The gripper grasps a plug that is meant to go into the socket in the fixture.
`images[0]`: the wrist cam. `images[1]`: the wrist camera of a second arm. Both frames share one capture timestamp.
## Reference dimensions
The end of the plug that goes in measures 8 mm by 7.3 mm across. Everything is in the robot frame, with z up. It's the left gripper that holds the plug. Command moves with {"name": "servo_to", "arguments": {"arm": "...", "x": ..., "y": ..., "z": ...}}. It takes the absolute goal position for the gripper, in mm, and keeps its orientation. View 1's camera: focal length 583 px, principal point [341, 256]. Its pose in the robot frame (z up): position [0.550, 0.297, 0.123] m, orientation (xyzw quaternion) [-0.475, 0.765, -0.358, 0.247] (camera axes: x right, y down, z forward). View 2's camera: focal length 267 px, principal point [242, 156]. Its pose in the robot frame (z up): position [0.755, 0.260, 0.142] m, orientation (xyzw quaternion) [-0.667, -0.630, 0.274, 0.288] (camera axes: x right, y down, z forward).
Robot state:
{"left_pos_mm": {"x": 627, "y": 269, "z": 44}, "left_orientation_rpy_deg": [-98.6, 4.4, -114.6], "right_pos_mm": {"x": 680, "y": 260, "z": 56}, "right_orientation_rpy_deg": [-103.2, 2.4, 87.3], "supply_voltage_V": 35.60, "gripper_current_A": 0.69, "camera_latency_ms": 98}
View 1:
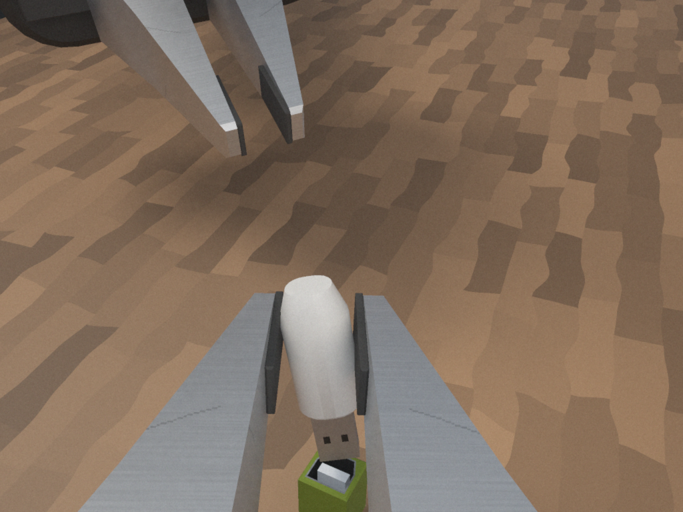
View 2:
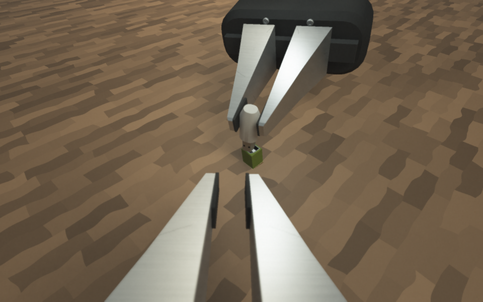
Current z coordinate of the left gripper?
44
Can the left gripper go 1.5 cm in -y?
{"name": "servo_to", "arguments": {"arm": "left", "x": 627, "y": 254, "z": 44}}
